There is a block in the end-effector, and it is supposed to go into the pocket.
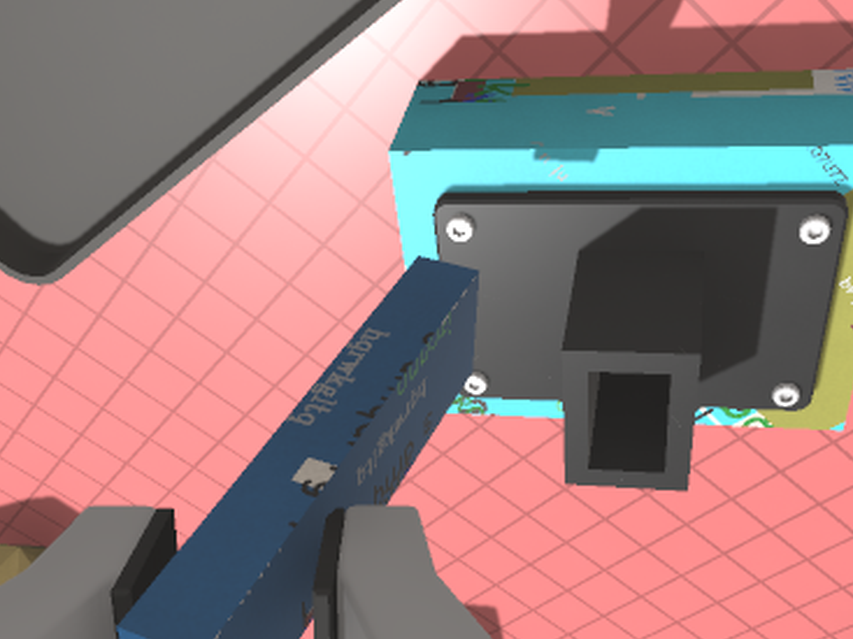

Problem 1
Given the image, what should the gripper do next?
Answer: Tilt the block's tail end 12 deg right, pivoting on its tip. Twist it 7 deg counterclockwise, as seen from its tail end. Move the block 34.1 mm right and 23.9 mm away from the camera. Then guide it straight in.
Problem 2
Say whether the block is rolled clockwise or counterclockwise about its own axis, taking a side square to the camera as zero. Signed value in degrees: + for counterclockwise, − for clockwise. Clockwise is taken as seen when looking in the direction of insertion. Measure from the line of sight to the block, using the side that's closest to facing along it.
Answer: +27
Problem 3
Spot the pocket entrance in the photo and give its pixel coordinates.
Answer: [627, 424]
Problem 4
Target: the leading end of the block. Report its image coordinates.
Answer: [448, 313]
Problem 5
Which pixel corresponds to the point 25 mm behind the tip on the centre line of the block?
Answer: [384, 401]
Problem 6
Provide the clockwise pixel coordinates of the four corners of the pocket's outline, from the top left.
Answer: [587, 371], [672, 374], [664, 473], [587, 469]
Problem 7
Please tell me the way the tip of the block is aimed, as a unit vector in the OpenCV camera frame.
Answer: [0.40, -0.64, 0.65]
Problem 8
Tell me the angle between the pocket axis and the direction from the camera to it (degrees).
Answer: 42
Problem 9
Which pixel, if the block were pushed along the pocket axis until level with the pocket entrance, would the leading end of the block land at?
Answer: [455, 287]
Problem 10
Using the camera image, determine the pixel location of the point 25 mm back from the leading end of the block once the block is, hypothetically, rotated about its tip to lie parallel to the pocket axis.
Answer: [418, 413]
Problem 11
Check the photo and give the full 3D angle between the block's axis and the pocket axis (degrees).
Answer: 12
